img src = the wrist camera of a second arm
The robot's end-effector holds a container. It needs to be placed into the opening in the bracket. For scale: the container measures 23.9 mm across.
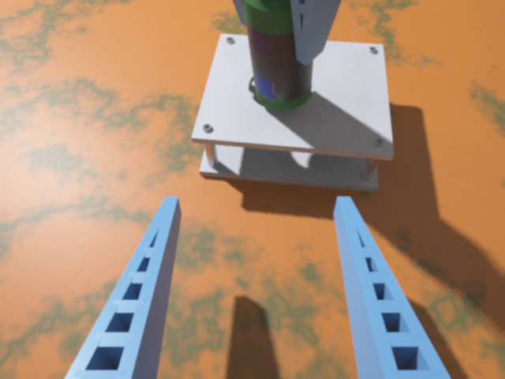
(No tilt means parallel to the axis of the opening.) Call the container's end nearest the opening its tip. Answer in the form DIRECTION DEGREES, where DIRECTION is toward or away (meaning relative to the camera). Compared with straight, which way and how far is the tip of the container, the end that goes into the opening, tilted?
away 8.4
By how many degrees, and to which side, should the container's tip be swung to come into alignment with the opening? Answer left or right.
3.9 degrees, left
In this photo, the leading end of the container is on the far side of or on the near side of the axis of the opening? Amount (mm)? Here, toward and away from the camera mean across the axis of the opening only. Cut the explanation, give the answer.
Near side, 6.0 mm
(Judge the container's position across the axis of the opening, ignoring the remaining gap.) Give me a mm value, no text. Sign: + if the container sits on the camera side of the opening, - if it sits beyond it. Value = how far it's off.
6.0
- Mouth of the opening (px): (280, 86)
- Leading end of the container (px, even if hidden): (283, 91)
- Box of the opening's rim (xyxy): [248, 65, 313, 110]
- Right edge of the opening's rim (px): (313, 88)
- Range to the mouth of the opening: 17.4 cm
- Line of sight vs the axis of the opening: 48.4°
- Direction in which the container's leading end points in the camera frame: [0.09, 0.42, 0.90]
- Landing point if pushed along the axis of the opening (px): (283, 96)
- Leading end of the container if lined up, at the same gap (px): (281, 81)
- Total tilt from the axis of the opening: 9.3°
